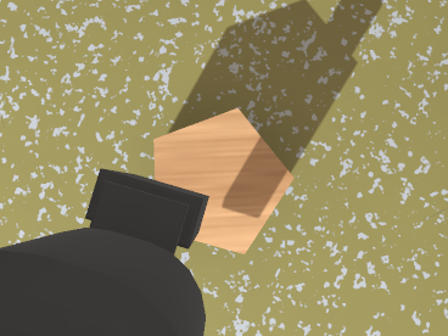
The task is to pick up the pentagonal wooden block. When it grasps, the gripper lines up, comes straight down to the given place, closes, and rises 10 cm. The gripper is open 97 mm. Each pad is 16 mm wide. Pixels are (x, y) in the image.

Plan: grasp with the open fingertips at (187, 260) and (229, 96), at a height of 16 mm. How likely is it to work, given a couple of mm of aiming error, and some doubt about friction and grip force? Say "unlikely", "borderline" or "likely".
likely
